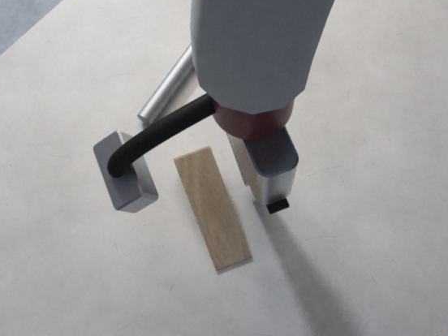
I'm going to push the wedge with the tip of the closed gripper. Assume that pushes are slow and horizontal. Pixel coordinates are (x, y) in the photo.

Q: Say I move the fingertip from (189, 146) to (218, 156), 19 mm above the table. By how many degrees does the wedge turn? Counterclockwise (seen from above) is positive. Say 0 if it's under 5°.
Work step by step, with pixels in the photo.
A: In the photo, it goes mostly right.
The center of mass is at (207, 196).
The push's line passes above the center of mass.
Pushing right, above the center of mass, turns it clockwise.
Answer: -18
